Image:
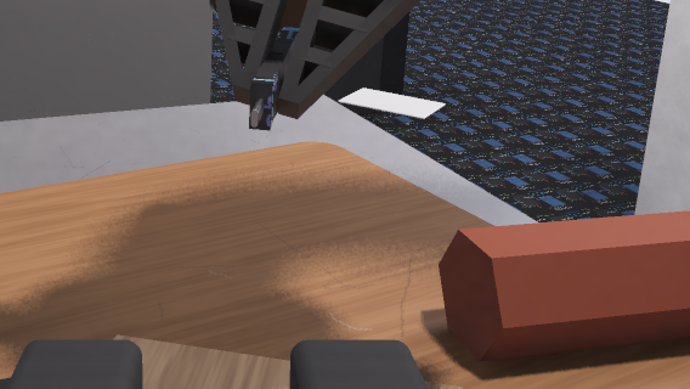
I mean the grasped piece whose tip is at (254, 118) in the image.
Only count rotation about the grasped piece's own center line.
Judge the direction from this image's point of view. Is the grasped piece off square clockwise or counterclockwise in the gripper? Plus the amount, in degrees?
counterclockwise, 11.8°
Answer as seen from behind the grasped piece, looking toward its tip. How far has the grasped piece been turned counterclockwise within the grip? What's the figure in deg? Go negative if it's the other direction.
-11.8
